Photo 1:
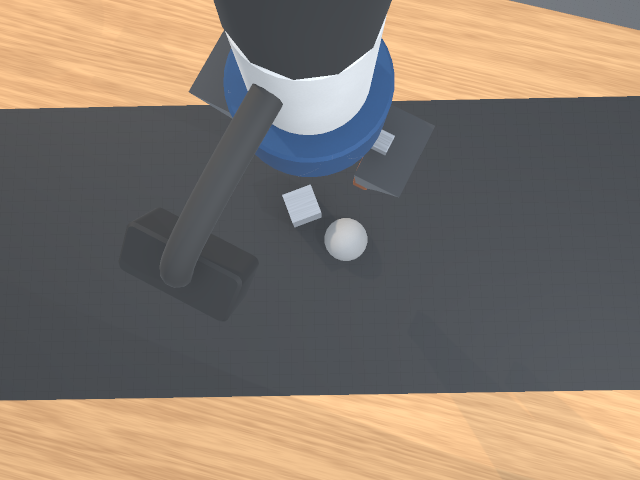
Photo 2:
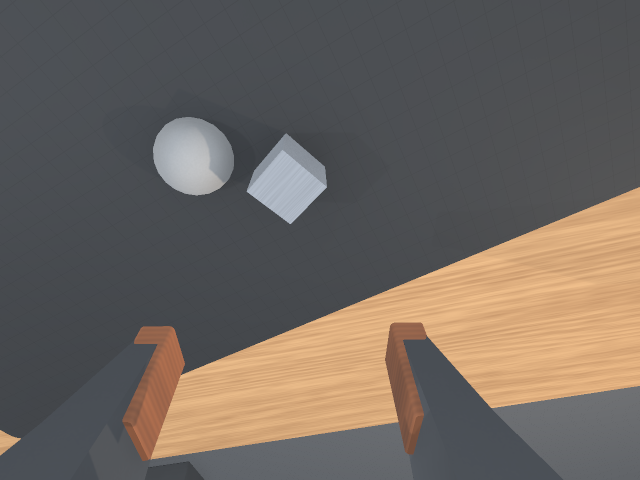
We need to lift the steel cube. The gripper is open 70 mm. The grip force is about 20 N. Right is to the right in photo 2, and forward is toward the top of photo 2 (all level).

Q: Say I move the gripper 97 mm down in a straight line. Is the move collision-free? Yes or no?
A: No
